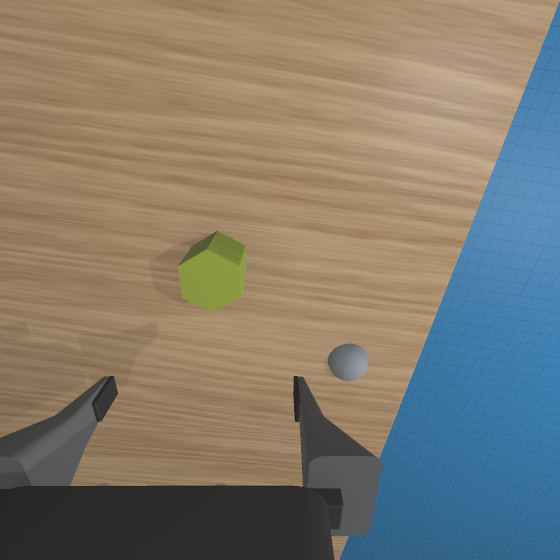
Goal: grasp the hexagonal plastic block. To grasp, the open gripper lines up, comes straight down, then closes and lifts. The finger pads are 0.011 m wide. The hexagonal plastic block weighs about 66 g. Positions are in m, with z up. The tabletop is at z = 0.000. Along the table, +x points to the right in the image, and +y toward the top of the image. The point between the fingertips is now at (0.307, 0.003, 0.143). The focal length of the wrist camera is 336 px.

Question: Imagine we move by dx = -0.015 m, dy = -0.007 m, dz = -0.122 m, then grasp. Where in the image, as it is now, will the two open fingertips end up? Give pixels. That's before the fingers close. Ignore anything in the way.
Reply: (166, 284) and (268, 285)

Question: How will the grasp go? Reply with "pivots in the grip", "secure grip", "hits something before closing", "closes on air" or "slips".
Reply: secure grip
